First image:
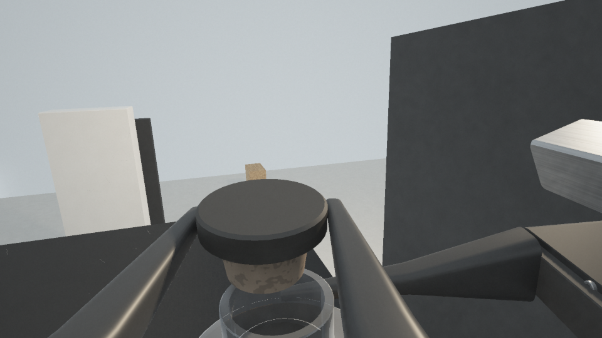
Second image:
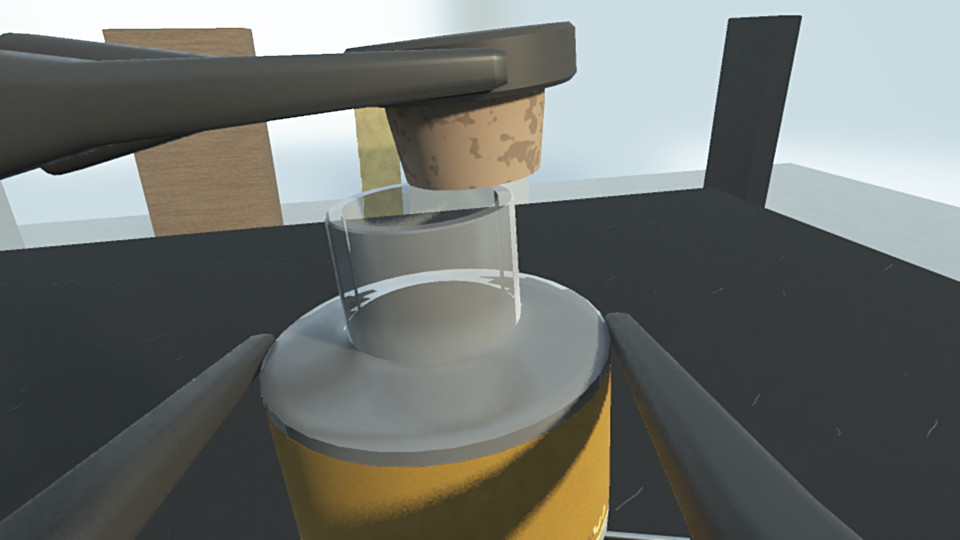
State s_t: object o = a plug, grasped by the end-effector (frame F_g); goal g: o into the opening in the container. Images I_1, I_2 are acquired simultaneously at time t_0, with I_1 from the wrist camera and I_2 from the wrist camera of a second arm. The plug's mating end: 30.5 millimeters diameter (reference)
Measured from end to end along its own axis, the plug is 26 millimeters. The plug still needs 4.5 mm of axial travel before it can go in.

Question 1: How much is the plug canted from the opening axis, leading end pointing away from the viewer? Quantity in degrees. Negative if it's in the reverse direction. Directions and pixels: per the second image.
+1
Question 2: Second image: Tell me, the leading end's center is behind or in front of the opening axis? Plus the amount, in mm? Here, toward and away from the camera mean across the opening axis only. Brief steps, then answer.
The second image: leading end at x=473, y=170, opening at x=419, y=201
The first image: leading end at x=265, y=267, opening at x=276, y=298
Let g be the gap along the axis, d the offset away from the second image's camera, and s the offset to the right in the second image
s ≈ 11.3 mm
In the second image it looks 5.0 mm out along the axis: 0.97 g + 0.25 d - 0.01 s = 5.0
In the first image it looks -3.1 mm across the axis (right is positive): -1.0 d = -3.1
Solving: g = 4.5 mm, d = 3.1 mm
Answer: Behind, 3.1 mm
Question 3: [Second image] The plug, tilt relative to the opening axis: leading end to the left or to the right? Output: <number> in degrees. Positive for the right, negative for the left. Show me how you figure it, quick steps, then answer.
Leading end at x=473, y=170
20 mm back along its center line: x=461, y=66
If it were straight, that would be at x=464, y=66
The difference has a component of 3.3 px to the left
At about 5.3 px/mm, that's 3.3 / 5.3 = 0.6 mm
Its rear end leans asin(0.6 / 20) = 2° that way, so its leading end points to the right
Answer: +2
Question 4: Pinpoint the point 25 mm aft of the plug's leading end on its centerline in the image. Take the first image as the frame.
x=262, y=203
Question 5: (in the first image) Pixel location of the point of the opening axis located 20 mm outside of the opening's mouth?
x=273, y=245
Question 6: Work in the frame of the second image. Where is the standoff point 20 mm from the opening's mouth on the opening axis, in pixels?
x=406, y=97
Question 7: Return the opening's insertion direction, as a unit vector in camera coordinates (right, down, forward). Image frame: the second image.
[0.08, 0.92, 0.38]
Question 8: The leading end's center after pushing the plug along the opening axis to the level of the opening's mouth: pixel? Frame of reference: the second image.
x=475, y=192
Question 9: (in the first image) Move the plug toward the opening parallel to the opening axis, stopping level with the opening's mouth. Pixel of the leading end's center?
x=266, y=277
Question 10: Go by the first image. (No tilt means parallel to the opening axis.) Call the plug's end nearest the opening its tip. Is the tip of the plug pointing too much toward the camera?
No
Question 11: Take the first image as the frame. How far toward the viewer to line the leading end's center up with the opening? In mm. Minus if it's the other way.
+11.3
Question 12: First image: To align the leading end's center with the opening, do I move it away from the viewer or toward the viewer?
Toward
